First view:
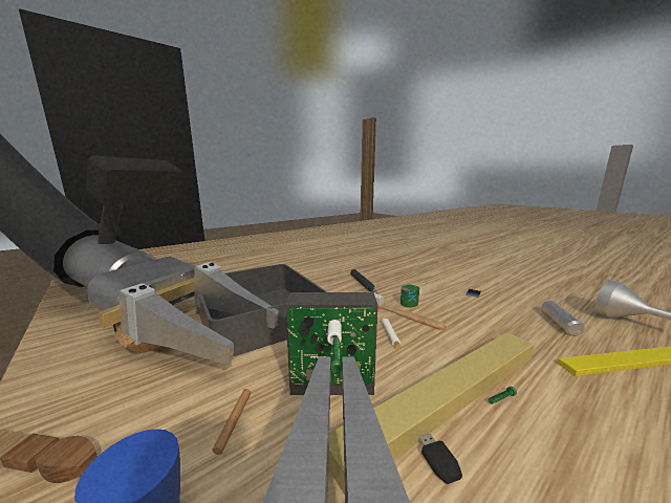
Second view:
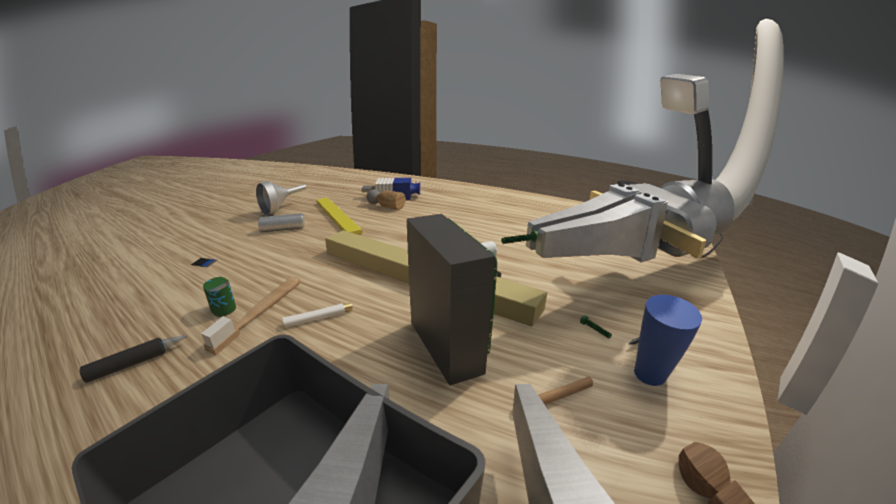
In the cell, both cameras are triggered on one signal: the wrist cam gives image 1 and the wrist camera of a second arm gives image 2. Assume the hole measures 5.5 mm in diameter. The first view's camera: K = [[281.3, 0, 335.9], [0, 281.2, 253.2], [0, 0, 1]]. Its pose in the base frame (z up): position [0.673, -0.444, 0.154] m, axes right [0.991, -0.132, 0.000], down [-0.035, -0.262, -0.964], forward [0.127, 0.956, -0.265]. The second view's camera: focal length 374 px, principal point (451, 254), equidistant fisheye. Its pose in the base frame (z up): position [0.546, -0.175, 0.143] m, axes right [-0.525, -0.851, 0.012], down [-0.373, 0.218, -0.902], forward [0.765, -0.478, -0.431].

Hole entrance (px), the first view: (334, 339)
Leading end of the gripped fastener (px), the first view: (336, 340)
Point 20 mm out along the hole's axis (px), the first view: (334, 359)
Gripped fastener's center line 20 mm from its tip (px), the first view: (336, 363)
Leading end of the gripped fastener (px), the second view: (502, 240)
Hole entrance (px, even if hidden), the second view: (493, 249)
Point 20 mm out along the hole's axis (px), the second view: (523, 243)
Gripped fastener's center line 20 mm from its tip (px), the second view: (531, 236)
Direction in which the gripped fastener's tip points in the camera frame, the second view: [-0.91, 0.13, -0.39]
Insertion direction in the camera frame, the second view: [-0.91, 0.17, -0.37]
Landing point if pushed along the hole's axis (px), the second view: (492, 242)
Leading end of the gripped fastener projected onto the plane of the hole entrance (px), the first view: (336, 334)
